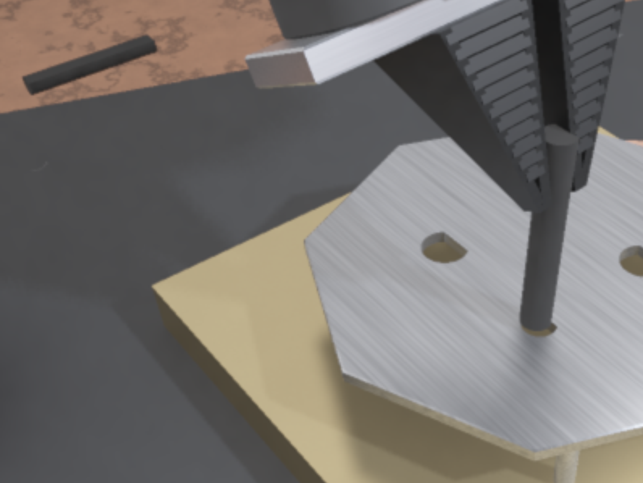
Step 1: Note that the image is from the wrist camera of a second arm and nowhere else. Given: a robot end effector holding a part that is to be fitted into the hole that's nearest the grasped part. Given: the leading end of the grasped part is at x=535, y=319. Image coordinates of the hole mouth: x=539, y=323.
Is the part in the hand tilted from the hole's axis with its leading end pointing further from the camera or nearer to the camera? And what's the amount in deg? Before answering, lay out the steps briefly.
If it were straight, the part would be seen about 46° from end-on
It's seen about 47° from end-on
Its upper end leans 47 - 46 = 1° further from the camera, so its leading end points nearer to the camera
So: nearer, 1 deg
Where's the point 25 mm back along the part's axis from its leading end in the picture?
x=546, y=236
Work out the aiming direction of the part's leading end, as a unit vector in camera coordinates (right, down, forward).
[-0.04, 0.70, 0.72]
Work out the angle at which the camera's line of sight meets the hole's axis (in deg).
45 deg
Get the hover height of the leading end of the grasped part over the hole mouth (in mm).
1.2 mm
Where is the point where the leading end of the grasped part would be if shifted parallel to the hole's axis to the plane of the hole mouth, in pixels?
x=535, y=323
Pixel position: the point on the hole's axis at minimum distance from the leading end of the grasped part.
x=539, y=320
